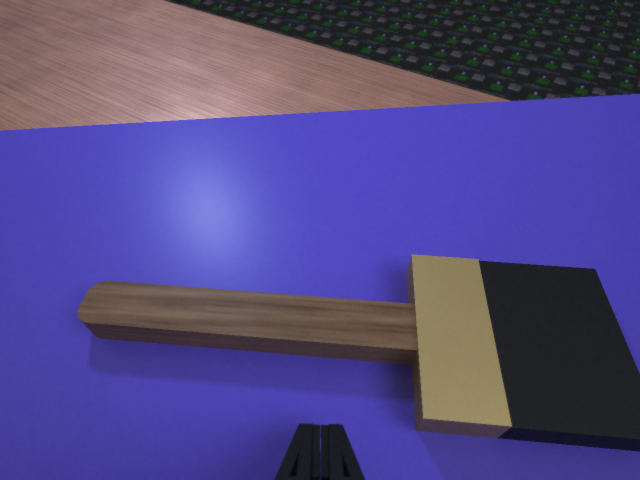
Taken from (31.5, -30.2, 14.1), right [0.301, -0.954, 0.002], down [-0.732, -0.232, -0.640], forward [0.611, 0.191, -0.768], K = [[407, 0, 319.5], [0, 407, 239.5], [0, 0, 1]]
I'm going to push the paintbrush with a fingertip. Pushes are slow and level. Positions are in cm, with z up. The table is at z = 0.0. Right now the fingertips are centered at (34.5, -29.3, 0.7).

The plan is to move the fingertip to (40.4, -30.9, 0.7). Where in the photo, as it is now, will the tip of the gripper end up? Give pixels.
(407, 297)

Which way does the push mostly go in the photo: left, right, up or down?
up

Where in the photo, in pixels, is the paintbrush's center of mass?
(415, 334)

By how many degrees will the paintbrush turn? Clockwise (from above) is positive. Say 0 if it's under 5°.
11

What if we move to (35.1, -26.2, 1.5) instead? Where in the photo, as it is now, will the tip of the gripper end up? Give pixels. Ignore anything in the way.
(231, 385)
